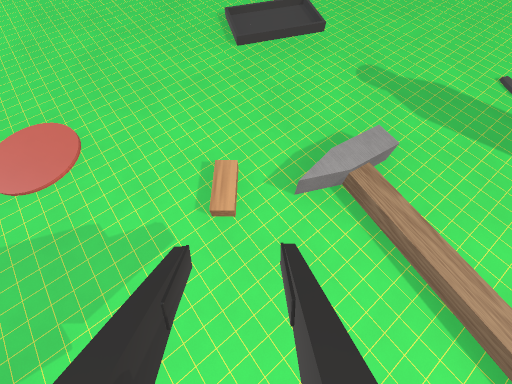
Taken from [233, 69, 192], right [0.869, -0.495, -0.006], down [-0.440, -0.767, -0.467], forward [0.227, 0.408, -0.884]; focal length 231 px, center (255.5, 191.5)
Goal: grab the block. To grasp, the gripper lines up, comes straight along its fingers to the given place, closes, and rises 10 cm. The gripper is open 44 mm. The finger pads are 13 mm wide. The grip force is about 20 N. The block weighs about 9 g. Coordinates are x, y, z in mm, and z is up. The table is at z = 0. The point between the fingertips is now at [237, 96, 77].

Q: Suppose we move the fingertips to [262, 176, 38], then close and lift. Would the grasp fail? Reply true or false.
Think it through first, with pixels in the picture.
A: Open fingertips: [195, 163] and [249, 162]
Their height above the table: 38 mm
Way in: clear.
Between the pads: nothing. They close 25 mm to the side of it.
Answer: true

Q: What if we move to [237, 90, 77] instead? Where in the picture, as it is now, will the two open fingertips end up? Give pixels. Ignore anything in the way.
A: [196, 267] and [287, 265]

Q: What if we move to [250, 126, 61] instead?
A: [198, 208] and [269, 206]

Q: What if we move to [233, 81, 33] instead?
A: [213, 295] and [282, 293]

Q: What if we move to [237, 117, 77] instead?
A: [176, 221] and [259, 219]

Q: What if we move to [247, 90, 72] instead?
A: [215, 258] and [302, 256]

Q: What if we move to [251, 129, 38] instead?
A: [205, 217] and [267, 216]

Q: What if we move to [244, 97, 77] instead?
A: [204, 248] and [292, 246]

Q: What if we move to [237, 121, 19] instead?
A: [198, 244] and [256, 242]
